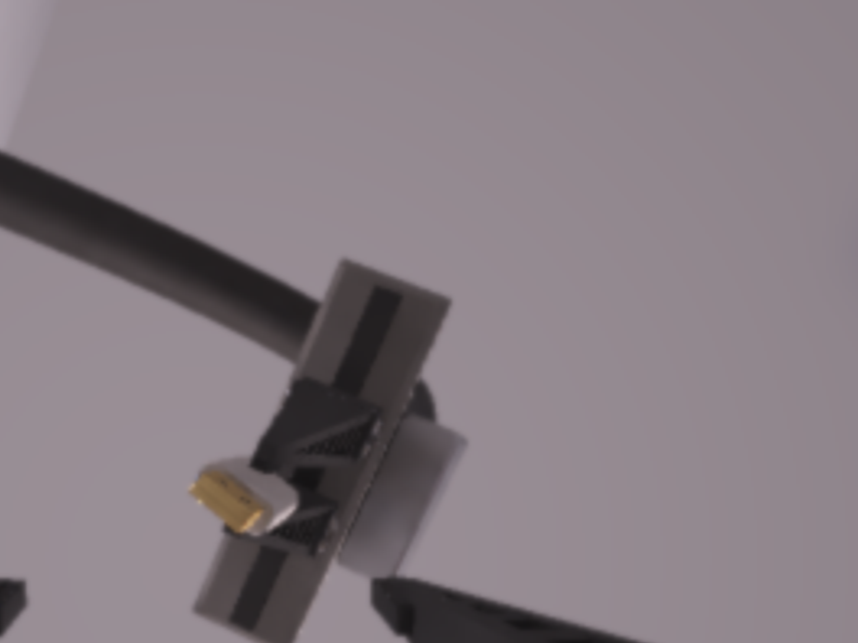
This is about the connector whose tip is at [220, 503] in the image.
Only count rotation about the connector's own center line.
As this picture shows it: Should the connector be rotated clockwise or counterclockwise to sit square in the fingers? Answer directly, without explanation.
Counterclockwise
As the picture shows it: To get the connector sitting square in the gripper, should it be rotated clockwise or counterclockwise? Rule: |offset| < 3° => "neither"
Counterclockwise
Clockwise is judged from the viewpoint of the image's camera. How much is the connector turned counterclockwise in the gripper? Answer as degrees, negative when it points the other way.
-15.0
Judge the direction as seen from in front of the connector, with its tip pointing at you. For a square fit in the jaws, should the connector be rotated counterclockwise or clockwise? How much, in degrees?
15.0° counterclockwise
